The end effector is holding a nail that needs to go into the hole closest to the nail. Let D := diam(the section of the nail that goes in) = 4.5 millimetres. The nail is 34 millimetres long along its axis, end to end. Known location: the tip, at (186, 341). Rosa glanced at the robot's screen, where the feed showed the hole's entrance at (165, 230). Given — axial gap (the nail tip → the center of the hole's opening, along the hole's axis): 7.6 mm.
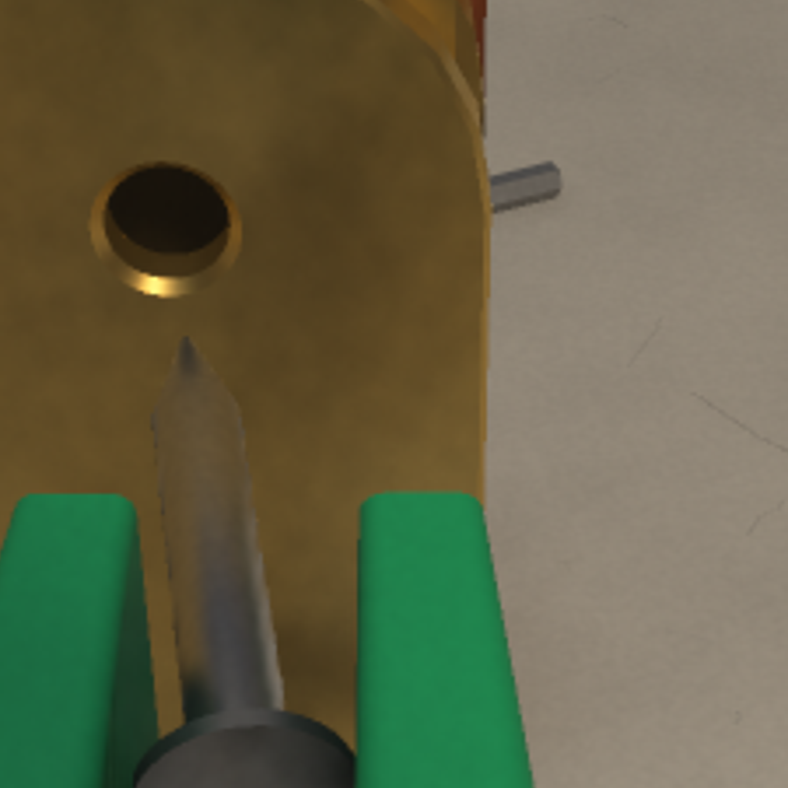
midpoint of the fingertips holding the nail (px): (255, 667)
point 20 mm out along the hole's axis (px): (136, 452)
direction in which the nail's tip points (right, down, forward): [-0.10, -0.72, 0.69]
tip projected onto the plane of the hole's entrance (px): (195, 263)

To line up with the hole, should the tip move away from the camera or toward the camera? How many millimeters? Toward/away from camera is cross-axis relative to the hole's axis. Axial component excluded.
toward, 2 mm

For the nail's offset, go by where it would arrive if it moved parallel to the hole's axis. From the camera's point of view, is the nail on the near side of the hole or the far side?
The far side.

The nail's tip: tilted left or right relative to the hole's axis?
left

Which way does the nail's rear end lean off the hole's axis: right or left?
right
